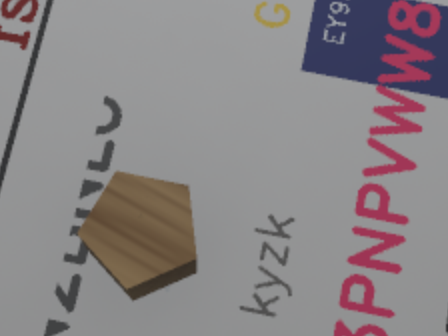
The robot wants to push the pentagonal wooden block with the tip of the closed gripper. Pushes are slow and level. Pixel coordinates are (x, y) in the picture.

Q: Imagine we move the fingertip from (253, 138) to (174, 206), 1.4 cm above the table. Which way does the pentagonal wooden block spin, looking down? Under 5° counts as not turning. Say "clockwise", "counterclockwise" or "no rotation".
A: no rotation
